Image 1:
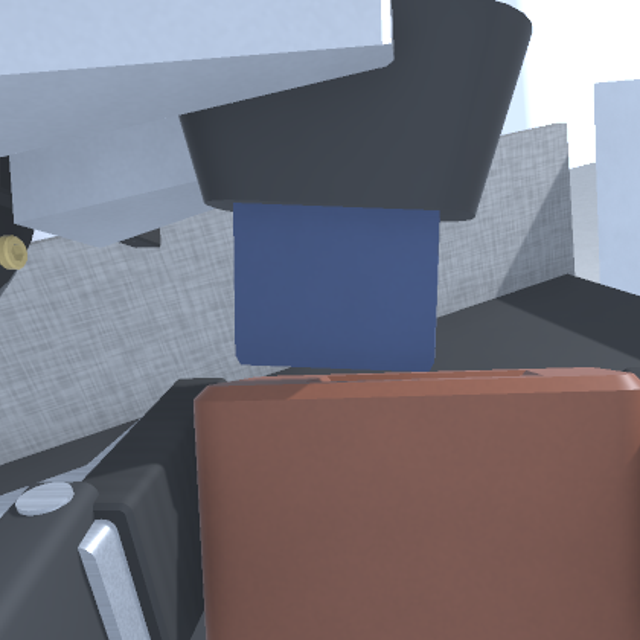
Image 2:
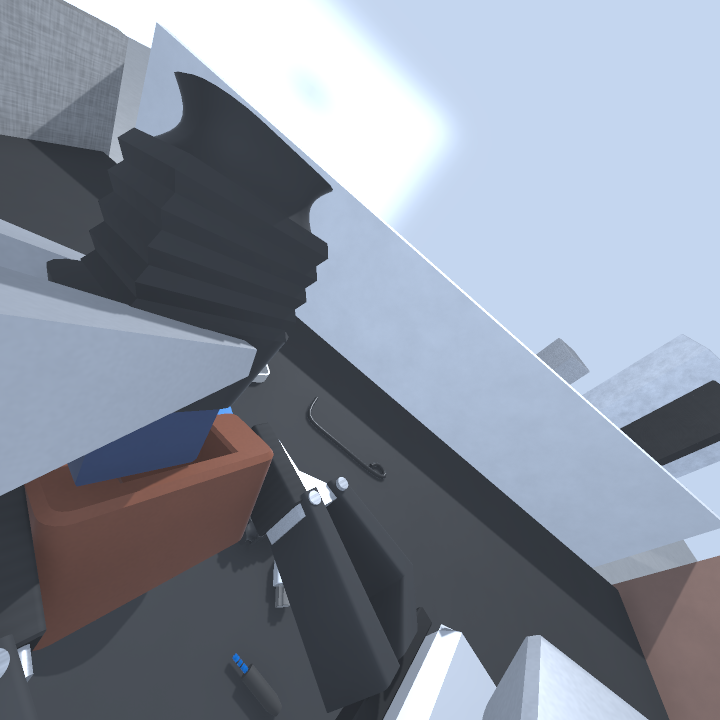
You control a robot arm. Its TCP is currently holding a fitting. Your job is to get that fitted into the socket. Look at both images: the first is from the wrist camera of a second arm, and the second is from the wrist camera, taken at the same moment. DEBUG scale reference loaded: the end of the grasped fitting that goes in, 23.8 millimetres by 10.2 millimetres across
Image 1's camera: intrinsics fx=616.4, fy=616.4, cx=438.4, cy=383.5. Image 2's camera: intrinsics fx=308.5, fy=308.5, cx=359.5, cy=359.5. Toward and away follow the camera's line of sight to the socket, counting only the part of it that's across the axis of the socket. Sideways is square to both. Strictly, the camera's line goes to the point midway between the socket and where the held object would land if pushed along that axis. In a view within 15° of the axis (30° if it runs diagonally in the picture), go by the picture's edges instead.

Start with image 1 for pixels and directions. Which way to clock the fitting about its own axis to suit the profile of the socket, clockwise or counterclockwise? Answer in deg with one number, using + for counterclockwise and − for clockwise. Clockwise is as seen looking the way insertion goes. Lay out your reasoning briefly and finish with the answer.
Across its tip, its midline runs from (253, 360) to (429, 366)
Matched to the socket, that would run from (253, 360) to (429, 366)
So it's rolled about 0°
Answer: 0
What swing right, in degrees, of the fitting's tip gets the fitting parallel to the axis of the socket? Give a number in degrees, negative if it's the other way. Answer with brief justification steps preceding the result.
Tip at (341, 363)
30 mm back along its center line: (344, 116)
If it were straight, that would be at (332, 123)
The difference has a component of 14.1 px right
At about 8.24 px/mm, that's 14.1 / 8.24 = 1.7 mm
Its rear end leans asin(1.7 / 30) = 3° that way, so its tip points left
Answer: +3
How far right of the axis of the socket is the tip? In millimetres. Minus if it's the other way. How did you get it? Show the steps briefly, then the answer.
Tip at (341, 363), socket at (424, 375)
Gap along the axis ≈ 2.0 mm
Pushed straight in, it lands at (342, 378)
Its miss has a component of 82.8 px left
Scale that way ≈ 7.7 px/mm
Offset = 82.8 / 7.7 = 10.8 mm
Answer: -10.8
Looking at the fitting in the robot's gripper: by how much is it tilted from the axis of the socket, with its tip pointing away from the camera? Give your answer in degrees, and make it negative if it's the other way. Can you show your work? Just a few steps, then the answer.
Tip at (341, 363)
30 mm back along its center line: (344, 116)
If it were straight, that would be at (332, 123)
The difference has a component of 9.0 px towards the camera
At about 3.04 px/mm, that's 9.0 / 3.04 = 3.0 mm
Its rear end leans asin(3.0 / 30) = 6° that way, so its tip points away from the camera
Answer: +6
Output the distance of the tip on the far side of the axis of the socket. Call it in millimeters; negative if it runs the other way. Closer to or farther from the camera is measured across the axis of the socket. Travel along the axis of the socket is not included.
-1.8
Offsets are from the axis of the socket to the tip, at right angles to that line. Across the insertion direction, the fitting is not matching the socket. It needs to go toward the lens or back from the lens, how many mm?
Back from the lens, 1.8 mm.
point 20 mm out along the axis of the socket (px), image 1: (420, 222)
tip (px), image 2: (134, 457)
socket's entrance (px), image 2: (174, 447)
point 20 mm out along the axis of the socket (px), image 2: (194, 381)
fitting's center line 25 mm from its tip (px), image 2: (172, 366)
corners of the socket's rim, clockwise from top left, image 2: (103, 443), (210, 425), (233, 450), (124, 479)
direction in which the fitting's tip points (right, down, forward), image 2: [-0.48, 0.85, 0.22]
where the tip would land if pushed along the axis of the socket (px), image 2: (132, 464)
